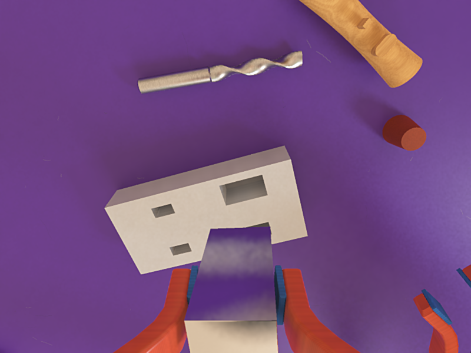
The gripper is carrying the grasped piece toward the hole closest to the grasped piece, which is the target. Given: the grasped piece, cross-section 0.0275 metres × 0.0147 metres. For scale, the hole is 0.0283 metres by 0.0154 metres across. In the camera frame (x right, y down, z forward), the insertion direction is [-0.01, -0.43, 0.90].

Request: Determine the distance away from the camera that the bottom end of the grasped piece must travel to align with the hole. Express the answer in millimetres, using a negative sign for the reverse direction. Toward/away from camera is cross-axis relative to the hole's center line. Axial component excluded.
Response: 4.3

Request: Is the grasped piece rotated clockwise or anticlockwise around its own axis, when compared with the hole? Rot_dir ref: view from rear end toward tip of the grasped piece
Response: clockwise

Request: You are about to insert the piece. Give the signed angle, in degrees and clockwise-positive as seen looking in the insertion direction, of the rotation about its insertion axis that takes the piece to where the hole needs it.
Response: -10.8°

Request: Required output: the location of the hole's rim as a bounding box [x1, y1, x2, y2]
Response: [219, 174, 267, 205]

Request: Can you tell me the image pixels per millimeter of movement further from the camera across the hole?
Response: 1.4

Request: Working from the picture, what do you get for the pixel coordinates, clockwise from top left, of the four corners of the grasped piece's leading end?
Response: [210, 228], [270, 226], [271, 253], [213, 255]

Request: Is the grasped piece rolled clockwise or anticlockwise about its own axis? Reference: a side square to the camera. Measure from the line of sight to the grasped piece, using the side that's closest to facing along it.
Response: anticlockwise

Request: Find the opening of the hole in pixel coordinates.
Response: [243, 190]

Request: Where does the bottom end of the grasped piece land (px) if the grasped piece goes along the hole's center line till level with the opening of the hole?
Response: [238, 184]

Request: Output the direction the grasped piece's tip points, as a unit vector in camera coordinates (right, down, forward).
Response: [0.08, -0.36, 0.93]

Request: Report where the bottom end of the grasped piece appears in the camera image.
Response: [241, 241]

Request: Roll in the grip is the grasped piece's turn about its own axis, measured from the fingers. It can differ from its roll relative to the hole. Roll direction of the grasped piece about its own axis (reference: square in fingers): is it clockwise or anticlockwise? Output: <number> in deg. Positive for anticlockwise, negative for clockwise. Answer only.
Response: 4.6

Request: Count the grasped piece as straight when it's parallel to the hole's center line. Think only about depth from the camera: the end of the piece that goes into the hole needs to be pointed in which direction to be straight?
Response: Toward the camera

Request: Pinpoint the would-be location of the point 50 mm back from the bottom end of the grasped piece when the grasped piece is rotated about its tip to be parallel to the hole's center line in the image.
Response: [246, 339]

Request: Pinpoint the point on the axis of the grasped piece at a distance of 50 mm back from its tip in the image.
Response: [232, 330]

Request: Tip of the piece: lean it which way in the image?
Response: Left

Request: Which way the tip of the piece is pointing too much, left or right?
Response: It points too much to the right.
